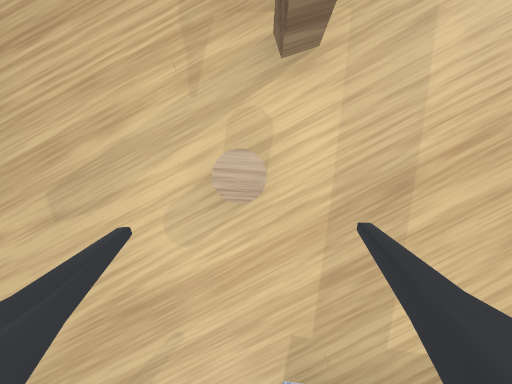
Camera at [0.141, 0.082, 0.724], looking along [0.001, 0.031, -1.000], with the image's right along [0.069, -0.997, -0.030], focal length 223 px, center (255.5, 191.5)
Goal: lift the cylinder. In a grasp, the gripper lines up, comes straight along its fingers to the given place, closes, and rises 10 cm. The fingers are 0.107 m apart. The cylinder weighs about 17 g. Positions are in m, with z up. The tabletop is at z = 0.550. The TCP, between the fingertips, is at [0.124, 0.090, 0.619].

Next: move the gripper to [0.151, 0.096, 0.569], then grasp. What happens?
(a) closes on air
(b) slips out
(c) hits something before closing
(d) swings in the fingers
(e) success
e

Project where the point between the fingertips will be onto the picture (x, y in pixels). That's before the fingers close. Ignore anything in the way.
[242, 178]

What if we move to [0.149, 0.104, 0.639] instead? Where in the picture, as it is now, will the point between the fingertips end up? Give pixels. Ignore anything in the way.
[206, 169]

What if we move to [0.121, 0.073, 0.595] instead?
[274, 228]

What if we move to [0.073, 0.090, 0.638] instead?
[229, 366]

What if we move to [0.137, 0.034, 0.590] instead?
[342, 205]

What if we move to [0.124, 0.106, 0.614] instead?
[211, 224]

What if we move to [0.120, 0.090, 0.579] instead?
[247, 224]

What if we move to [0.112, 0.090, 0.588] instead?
[245, 239]
